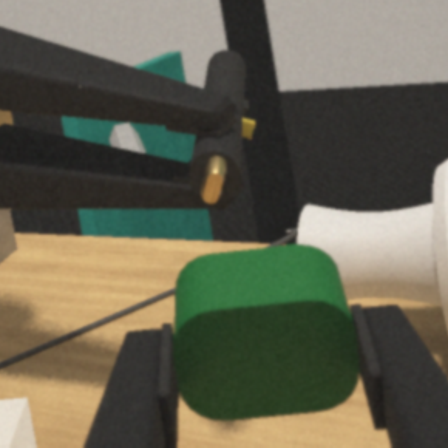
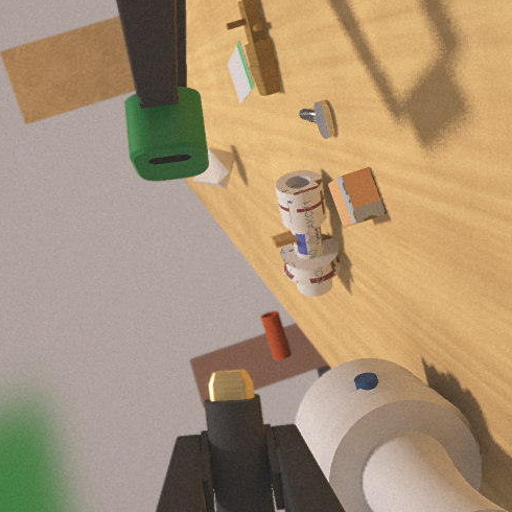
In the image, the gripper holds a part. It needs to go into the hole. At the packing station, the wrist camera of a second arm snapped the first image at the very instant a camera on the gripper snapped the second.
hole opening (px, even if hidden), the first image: (229, 300)
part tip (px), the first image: (212, 188)
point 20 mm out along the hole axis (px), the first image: (225, 236)
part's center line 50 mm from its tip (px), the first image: (222, 101)
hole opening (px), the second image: (169, 159)
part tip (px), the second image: (228, 371)
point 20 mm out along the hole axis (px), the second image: (178, 234)
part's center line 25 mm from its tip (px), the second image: (242, 486)
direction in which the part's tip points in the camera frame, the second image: [-0.11, -0.98, 0.18]
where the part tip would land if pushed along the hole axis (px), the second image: (200, 152)
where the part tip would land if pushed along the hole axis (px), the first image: (219, 343)
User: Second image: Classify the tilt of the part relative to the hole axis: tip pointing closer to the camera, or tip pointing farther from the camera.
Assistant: closer
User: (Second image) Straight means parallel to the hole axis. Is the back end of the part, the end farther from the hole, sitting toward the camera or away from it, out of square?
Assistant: Away from it
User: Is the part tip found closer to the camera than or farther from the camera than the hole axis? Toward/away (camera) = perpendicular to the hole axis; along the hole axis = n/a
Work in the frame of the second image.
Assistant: closer
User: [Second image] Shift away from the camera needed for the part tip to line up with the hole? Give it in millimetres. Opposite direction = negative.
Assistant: 2.8
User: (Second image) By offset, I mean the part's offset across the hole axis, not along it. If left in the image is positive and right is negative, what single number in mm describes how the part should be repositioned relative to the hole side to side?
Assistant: +8.2 mm
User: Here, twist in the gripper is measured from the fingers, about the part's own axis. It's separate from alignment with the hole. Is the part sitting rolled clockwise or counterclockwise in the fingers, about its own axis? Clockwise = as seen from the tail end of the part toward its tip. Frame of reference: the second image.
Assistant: counterclockwise
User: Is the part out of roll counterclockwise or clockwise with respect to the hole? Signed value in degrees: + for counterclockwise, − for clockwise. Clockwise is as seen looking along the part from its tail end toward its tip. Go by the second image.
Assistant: 20
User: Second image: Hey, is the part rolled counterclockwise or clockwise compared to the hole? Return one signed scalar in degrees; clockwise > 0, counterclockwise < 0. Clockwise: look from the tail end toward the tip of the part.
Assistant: -20
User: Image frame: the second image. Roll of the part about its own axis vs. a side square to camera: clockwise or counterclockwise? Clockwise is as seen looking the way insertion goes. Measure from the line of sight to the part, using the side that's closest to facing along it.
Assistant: counterclockwise
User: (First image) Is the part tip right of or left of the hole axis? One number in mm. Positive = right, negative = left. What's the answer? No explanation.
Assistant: -2.0
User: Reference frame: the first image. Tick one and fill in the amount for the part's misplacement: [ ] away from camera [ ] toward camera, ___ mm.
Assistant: Away from camera, 8.4 mm
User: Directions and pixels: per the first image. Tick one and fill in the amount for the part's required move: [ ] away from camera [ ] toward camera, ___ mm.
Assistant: Toward camera, 8.4 mm
